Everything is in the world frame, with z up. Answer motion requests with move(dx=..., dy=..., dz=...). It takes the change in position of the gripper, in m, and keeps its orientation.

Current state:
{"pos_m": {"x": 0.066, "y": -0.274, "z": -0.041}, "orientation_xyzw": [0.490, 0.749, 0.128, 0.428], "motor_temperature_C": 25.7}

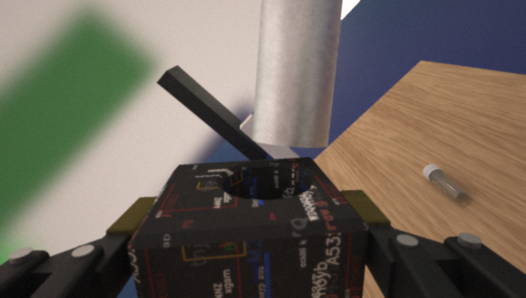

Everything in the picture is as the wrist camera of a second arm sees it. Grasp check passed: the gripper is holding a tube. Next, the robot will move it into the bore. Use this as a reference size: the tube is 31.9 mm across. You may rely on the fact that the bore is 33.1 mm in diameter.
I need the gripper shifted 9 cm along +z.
move(dx=0.000, dy=0.000, dz=0.090)

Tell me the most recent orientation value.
[0.490, 0.749, 0.128, 0.428]
